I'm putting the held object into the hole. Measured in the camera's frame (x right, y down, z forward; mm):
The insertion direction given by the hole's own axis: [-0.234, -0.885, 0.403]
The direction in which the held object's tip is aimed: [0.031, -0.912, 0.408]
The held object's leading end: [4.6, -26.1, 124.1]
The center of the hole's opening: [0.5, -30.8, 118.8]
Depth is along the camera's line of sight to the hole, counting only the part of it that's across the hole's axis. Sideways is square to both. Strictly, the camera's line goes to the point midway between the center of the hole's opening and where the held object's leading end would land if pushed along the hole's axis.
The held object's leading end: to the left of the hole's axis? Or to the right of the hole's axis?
Right

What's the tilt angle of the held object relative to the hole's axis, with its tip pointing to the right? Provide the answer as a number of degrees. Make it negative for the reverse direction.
15

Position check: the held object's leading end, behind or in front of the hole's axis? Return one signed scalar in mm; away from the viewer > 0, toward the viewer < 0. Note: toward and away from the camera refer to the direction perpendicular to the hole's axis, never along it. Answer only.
7.3
